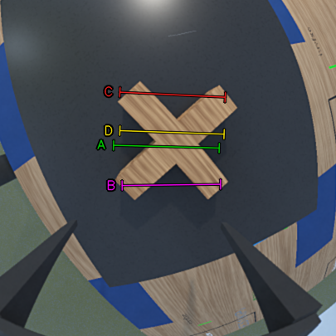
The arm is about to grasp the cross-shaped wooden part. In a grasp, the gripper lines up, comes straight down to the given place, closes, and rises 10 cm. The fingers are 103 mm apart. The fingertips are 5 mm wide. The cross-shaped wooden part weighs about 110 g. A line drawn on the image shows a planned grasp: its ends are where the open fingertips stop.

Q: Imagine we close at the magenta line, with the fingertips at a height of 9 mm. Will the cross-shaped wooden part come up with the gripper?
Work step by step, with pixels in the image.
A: Open fingertips: [122, 185] and [220, 184]
Way in: clear.
The fingers overlap it by 23 mm from their tips.
They meet a corner or a slope.
That's too steep for friction to hold.
Answer: No.
